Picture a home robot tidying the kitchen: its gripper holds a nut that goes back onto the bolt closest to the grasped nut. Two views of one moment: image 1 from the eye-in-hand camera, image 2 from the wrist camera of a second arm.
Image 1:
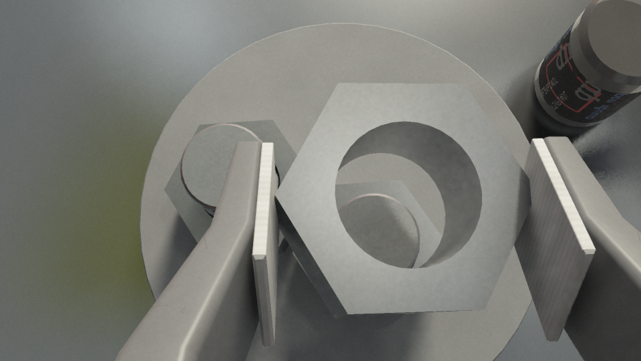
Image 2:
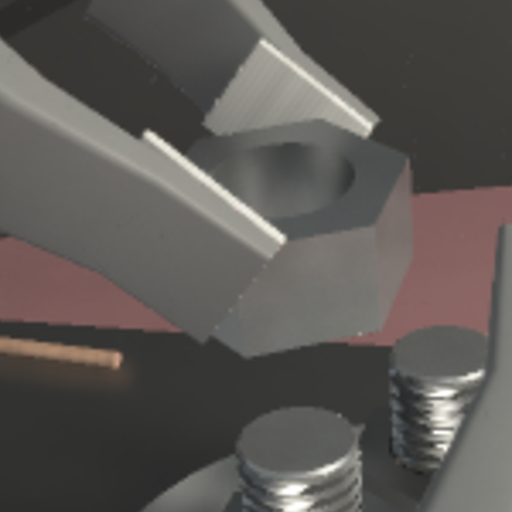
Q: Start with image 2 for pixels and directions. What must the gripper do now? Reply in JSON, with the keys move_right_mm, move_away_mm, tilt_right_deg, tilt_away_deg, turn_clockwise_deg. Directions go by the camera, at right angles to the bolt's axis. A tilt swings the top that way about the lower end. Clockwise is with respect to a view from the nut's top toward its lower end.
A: {"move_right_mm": -1.0, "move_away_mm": 0.3, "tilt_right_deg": 2, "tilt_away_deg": 7, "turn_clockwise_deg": 0}

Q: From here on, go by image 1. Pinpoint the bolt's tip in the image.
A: x=374, y=238

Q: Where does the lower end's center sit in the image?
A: x=383, y=213

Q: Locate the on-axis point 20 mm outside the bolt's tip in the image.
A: x=379, y=227

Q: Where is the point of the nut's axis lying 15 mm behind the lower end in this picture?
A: x=401, y=199

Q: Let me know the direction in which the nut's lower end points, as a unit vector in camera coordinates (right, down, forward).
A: [-0.10, 0.22, 0.97]

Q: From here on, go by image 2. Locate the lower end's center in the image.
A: x=290, y=280

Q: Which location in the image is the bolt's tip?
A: x=297, y=438

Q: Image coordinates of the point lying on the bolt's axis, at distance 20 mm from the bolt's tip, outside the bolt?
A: x=289, y=347

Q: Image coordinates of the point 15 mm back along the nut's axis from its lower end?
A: x=282, y=206

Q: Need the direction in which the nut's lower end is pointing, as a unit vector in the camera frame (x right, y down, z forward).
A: [0.01, 0.81, 0.59]

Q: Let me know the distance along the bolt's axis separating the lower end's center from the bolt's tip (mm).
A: 33.7 mm

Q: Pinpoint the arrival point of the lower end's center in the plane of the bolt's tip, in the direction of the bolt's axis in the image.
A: x=302, y=439

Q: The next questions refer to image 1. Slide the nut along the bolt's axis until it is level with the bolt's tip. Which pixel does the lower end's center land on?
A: x=373, y=234
